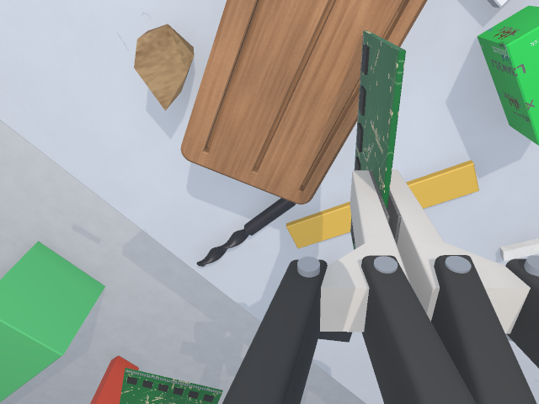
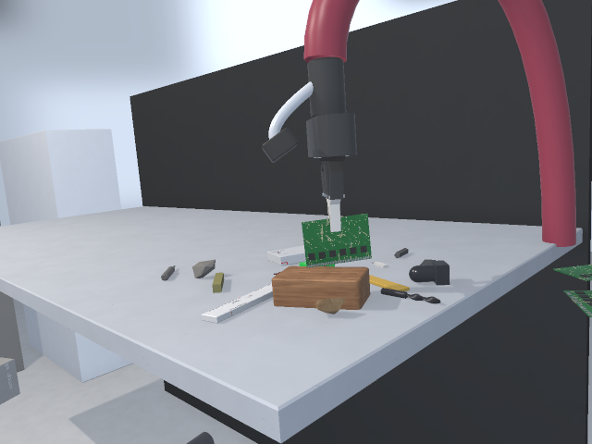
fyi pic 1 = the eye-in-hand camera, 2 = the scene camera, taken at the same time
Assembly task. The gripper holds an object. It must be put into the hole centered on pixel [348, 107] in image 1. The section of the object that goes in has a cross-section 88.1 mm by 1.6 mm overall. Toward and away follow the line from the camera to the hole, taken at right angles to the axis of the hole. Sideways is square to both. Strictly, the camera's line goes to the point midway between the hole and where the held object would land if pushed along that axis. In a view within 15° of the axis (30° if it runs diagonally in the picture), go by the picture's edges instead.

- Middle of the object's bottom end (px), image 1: [357, 144]
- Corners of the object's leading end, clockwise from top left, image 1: [362, 36], [367, 36], [354, 226], [350, 226]
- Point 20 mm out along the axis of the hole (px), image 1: [354, 123]
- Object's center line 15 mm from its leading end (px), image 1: [362, 157]
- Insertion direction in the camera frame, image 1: [0.06, -0.53, 0.85]
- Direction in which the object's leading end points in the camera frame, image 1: [0.10, -0.49, 0.87]
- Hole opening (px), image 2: [328, 267]
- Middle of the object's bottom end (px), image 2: [339, 263]
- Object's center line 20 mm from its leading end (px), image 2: [337, 248]
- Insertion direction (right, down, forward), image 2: [0.07, 0.99, 0.14]
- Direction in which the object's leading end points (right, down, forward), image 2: [0.12, 0.98, 0.18]
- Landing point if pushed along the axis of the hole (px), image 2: [339, 265]
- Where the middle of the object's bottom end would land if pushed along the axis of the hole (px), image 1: [356, 141]

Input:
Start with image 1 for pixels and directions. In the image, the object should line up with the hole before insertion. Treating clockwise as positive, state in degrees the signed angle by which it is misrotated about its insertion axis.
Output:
-26°

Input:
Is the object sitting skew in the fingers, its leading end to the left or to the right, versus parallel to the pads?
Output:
Right

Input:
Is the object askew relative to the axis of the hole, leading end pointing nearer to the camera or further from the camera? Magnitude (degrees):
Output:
Further, 3°

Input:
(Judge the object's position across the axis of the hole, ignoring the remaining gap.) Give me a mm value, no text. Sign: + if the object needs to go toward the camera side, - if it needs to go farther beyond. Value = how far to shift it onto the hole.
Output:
15.7

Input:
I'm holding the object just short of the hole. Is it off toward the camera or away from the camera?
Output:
It's off away from the camera.

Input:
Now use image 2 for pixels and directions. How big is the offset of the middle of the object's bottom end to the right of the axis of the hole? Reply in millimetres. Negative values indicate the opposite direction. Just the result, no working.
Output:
14.2
